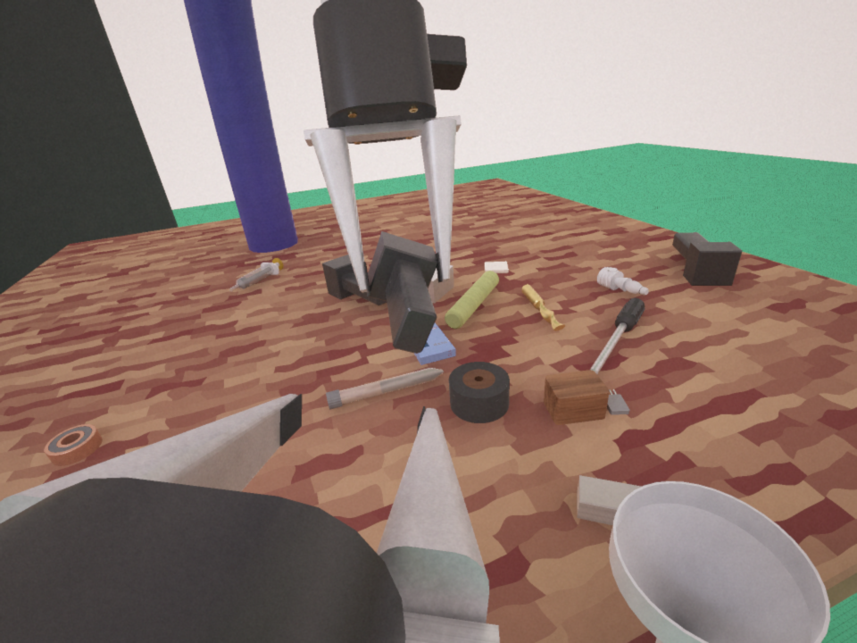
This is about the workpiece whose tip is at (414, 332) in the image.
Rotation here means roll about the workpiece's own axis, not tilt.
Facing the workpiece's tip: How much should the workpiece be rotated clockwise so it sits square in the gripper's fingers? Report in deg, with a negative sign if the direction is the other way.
-25.0

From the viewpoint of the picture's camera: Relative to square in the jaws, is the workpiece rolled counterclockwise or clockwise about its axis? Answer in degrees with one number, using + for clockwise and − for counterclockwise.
25.0

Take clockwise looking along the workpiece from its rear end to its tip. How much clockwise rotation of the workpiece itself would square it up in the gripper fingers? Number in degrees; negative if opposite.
25.0

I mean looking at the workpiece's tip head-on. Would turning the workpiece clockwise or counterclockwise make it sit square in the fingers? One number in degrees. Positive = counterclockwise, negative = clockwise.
25.0
